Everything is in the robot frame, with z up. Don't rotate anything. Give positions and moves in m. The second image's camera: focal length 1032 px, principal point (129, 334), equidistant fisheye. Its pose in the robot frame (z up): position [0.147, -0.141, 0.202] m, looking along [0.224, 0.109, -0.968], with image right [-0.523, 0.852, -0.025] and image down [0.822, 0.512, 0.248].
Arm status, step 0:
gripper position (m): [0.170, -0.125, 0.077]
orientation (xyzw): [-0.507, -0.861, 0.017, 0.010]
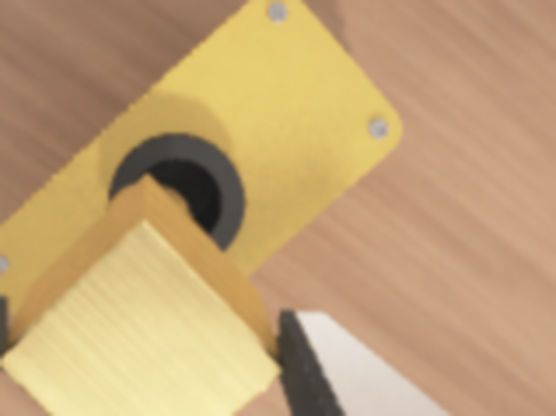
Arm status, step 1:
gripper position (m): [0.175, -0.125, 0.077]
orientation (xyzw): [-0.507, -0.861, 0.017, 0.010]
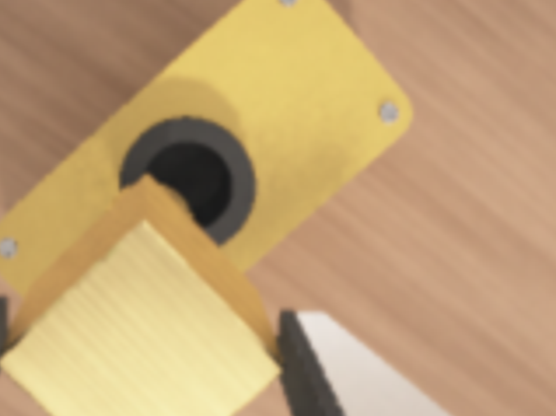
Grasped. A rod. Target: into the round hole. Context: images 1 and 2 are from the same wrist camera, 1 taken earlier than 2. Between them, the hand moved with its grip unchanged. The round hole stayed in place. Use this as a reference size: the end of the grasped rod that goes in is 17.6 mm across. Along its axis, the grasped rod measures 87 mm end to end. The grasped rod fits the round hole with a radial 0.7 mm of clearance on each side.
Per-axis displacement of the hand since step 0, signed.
[0.005, 0.000, 0.000]
